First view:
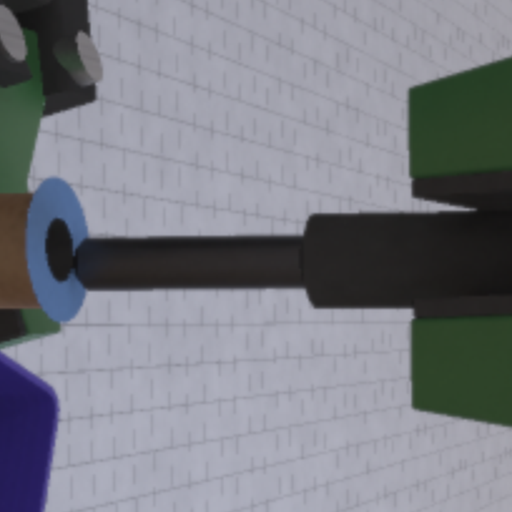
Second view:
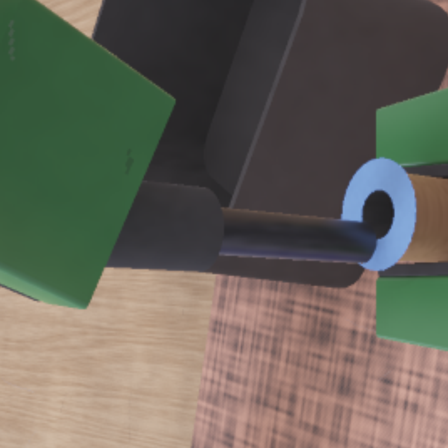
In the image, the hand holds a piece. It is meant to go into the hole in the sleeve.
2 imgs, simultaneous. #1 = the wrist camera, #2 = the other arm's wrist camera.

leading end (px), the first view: (81, 264)
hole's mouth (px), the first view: (59, 250)
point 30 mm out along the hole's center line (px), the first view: (463, 243)
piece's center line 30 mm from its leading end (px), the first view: (476, 259)
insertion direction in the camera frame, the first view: [-1.00, 0.01, 0.09]
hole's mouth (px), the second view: (378, 214)
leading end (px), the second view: (367, 243)
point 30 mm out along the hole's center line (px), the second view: (71, 183)
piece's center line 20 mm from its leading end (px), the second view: (178, 228)
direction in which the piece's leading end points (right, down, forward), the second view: [0.69, 0.00, 0.73]
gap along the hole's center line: 0.4 mm
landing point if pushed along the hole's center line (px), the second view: (370, 243)
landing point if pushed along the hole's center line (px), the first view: (75, 264)
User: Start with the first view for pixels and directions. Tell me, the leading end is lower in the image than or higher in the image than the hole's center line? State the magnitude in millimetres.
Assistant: lower, 1.1 mm
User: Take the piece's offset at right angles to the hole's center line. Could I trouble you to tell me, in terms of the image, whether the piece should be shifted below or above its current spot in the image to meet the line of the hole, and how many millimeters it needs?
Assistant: Above, 1.1 mm
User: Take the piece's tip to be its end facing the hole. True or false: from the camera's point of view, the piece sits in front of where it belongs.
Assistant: False
